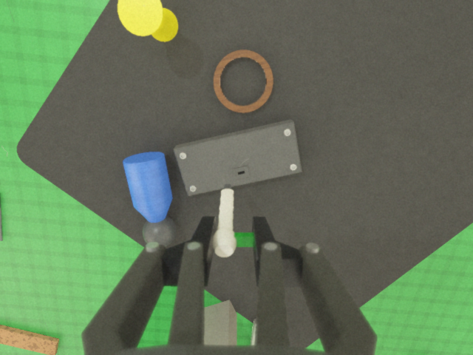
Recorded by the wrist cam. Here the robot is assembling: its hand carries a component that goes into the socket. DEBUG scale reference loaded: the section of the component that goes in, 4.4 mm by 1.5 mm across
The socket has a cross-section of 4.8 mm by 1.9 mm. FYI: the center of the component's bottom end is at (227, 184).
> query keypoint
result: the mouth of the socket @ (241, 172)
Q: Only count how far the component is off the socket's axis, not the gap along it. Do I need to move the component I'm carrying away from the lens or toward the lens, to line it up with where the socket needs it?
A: I need to move it toward the lens.
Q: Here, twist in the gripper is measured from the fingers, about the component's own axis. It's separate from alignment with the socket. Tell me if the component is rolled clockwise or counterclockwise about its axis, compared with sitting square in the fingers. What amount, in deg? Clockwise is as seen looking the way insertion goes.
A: Can't tell exactly from this view: probably between 8 degrees clockwise and 31 degrees counterclockwise. A closer look or another angle would help.
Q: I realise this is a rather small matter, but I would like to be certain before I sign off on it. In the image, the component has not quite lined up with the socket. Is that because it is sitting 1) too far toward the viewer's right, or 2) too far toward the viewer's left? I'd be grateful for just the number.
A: 2
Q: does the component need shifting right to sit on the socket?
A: yes
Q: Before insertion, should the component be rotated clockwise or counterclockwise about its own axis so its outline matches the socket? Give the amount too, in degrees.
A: Can't tell exactly from this view: probably between 8 degrees clockwise and 31 degrees counterclockwise. A closer look or another angle would help.
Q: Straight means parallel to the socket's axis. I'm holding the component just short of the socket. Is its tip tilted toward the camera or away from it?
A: Toward the camera.
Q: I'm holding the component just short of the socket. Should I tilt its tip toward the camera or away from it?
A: Away from the camera.
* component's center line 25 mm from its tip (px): (226, 204)
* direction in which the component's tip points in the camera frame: [0.00, -0.42, 0.91]
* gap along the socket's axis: 19 mm
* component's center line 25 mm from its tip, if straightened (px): (226, 201)
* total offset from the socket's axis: 9 mm
